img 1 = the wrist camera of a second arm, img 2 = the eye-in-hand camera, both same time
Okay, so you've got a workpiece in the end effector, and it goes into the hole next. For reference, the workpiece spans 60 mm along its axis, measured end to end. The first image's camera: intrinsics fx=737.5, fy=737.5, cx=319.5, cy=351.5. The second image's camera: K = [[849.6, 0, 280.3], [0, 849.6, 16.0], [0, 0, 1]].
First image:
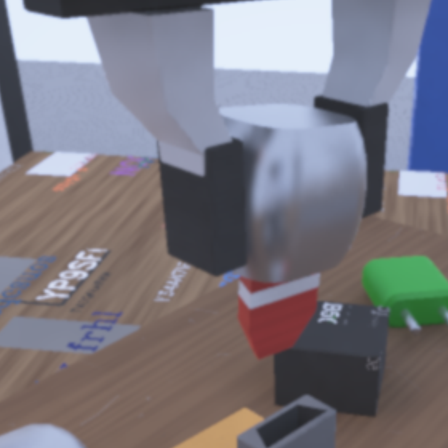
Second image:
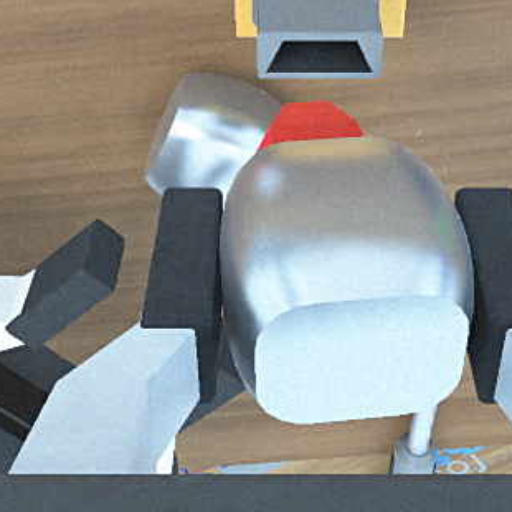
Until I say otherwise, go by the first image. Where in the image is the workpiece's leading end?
(270, 350)

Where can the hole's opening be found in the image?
(287, 422)

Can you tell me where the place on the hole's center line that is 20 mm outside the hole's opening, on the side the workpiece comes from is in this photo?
(287, 362)

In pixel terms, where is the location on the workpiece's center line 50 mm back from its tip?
(283, 159)

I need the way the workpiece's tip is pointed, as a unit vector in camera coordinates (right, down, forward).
[-0.09, 0.89, 0.45]

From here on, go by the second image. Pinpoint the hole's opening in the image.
(319, 56)

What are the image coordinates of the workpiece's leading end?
(306, 110)

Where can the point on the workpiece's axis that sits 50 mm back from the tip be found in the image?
(349, 306)

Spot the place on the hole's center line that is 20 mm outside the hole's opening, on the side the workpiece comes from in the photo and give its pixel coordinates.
(323, 108)

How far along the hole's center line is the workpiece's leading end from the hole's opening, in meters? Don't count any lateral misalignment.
0.0244 m

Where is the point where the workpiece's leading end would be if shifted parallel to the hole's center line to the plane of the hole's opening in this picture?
(303, 46)

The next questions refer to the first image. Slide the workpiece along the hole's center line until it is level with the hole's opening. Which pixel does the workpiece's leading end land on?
(271, 424)

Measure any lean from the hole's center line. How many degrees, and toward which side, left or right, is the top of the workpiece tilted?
4 degrees, right

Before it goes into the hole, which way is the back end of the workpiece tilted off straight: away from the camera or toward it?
The back end is tilted 4° away from the camera.

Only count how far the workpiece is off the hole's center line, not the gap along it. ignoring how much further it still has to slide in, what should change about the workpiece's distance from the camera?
make it farther

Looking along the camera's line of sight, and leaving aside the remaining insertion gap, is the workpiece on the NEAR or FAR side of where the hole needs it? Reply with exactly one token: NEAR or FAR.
NEAR

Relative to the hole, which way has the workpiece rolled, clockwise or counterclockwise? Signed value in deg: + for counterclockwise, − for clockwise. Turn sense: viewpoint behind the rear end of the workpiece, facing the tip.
0

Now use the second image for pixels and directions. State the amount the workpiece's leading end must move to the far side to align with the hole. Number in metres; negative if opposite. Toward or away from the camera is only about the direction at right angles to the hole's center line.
0.0029
